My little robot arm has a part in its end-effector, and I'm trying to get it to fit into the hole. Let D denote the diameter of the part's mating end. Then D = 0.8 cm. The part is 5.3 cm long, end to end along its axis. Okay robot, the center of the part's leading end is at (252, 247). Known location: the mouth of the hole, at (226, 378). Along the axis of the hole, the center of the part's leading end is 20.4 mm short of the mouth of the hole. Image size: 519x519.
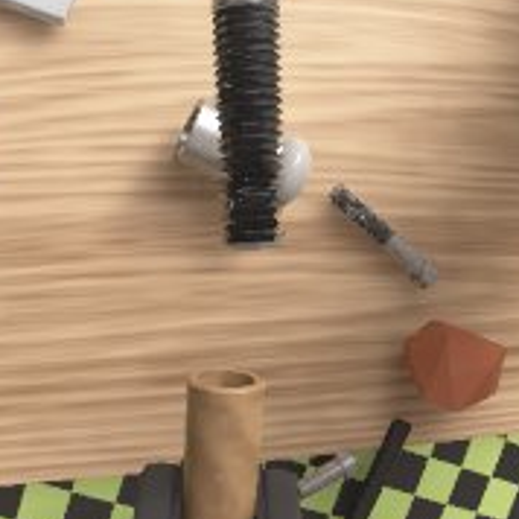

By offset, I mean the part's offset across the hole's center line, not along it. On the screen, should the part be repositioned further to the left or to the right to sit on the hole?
It should be repositioned further to the left.

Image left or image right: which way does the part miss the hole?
Image right

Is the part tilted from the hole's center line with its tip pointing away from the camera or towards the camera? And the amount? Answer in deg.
Towards, 5.5°

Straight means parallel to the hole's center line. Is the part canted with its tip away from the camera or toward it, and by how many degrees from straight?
Tip toward the camera, 5.5°

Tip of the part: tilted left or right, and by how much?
Right by 3.8°

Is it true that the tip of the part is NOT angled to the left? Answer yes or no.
yes

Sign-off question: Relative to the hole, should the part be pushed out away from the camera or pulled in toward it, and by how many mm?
Out away from the camera, 14.5 mm

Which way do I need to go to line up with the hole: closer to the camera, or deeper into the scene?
Deeper into the scene.
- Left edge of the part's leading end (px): (219, 247)
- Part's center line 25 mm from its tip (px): (246, 33)
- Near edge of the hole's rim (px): (225, 387)
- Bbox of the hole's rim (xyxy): [197, 370, 255, 387]
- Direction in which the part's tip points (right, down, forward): [0.03, 0.97, 0.25]
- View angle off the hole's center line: 72.8°
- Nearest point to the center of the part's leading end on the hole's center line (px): (233, 232)
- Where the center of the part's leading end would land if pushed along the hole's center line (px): (242, 415)
